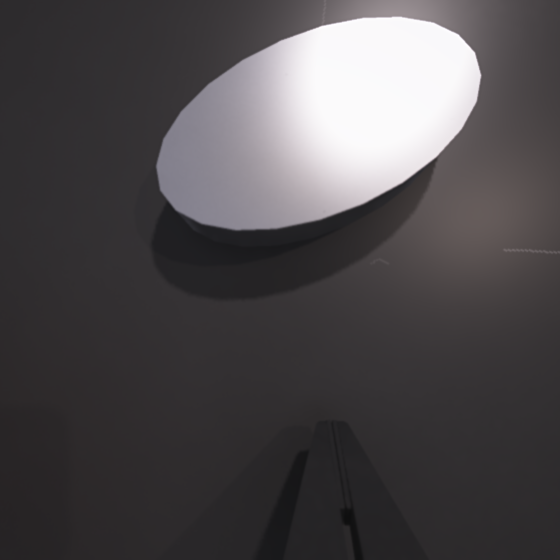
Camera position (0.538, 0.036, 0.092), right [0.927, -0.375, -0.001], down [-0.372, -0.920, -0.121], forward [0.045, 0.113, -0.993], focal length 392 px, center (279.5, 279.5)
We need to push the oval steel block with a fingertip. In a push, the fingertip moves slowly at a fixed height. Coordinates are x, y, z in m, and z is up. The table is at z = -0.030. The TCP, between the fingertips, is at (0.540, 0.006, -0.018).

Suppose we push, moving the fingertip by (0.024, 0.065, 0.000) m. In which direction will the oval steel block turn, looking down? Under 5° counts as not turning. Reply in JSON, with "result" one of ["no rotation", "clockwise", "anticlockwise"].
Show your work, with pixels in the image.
The push goes from (330, 427) to (319, 181).
In the image, it goes mostly up.
The center of mass is at (317, 138).
The push's line passes through the center of mass.
Pushing up, through the center of mass, slides it with almost no turn.
Answer: {"result": "no rotation"}
